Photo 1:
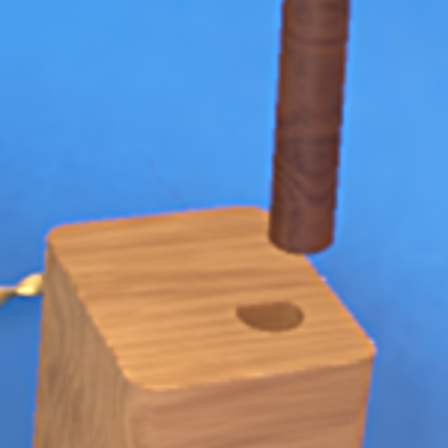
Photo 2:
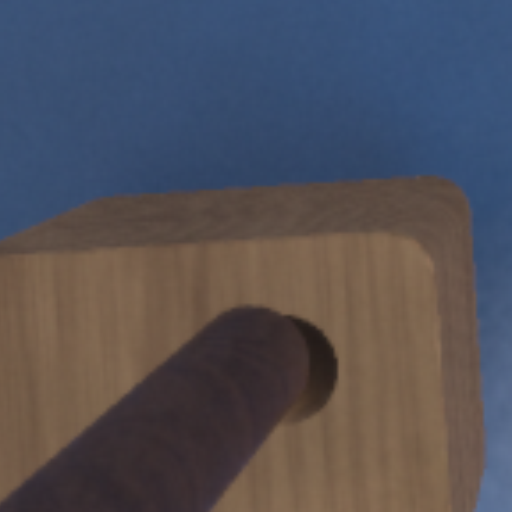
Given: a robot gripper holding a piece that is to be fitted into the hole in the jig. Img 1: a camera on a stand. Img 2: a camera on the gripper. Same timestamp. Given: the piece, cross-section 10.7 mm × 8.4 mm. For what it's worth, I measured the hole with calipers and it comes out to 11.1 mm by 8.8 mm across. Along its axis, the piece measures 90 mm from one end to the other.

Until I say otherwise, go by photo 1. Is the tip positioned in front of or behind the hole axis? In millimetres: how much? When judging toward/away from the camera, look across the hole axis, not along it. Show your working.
Photo 1: tip at (300, 241), hole at (269, 314)
Photo 2: tip at (253, 361), hole at (282, 370)
Let g be the gap along the axis, d the offset away from photo 1's camera, and s the offset to the right in photo 1
s ≈ 3.7 mm
In photo 1 it looks 11.9 mm out along the axis: 0.86 g + 0.52 d = 11.9
In photo 2 it looks -2.6 mm across the axis (right is positive): -0.96 d - 0.29 s = -2.6
Solving: g = 12.9 mm, d = 1.6 mm
Final answer: 1.6 mm behind

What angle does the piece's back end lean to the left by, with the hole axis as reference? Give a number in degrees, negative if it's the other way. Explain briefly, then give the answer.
Tip at (300, 241)
30 mm back along its center line: (312, 68)
If it were straight, that would be at (320, 71)
The difference has a component of 8.5 px to the left
At about 6.46 px/mm, that's 8.5 / 6.46 = 1.3 mm
Its back end leans asin(1.3 / 30) = 2° that way, so its tip points to the right
Final answer: 2

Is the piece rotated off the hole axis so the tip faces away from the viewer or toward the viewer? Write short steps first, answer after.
If it were straight, the piece would be seen about 61° from end-on
It's seen about 63° from end-on
Its back end leans 63 - 61 = 2° away from the viewer, so its tip points toward the viewer
Final answer: Toward
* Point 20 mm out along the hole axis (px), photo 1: (281, 204)
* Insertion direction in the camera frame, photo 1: [-0.09, 0.93, 0.36]
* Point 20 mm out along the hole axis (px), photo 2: (237, 425)
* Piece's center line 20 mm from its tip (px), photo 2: (188, 429)
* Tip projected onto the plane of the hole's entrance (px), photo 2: (281, 330)
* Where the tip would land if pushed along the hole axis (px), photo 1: (292, 311)

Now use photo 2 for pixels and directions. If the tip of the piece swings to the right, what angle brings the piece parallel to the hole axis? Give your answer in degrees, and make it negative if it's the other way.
-2

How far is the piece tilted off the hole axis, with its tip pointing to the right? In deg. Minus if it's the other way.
2
